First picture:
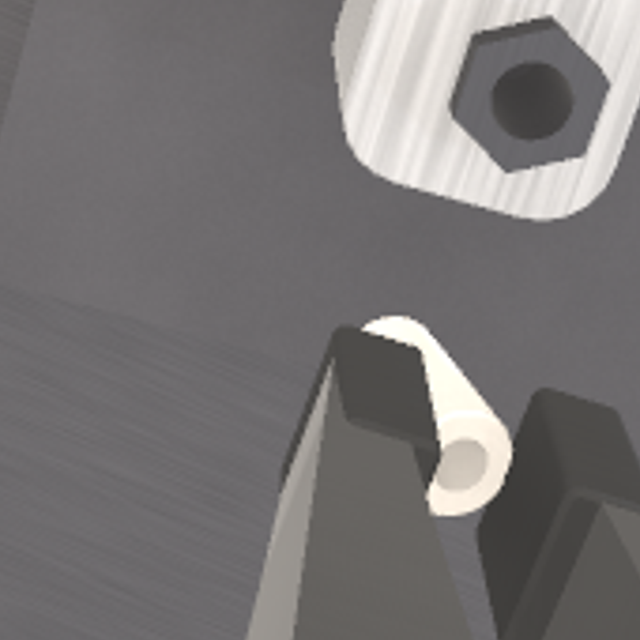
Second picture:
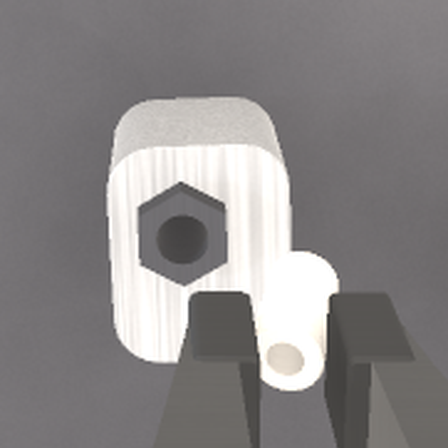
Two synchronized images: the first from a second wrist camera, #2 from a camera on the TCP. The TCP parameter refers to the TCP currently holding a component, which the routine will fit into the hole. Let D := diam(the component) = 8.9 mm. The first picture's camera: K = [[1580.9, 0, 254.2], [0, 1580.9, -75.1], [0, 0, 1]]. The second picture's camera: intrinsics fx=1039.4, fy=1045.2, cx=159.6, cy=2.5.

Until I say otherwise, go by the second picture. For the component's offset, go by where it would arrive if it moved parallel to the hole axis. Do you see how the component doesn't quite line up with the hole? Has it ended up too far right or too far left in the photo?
It's ended up too far right.

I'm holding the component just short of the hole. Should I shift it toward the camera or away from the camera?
I should shift it away from the camera.

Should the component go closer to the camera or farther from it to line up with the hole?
Farther

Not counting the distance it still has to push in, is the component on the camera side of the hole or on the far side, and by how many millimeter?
On the camera side, 12.4 mm.

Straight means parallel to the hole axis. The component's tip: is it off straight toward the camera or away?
Toward, by 3°.

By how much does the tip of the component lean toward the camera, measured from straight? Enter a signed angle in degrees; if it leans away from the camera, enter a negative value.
3°

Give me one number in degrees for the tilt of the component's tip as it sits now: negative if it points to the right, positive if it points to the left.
-15°
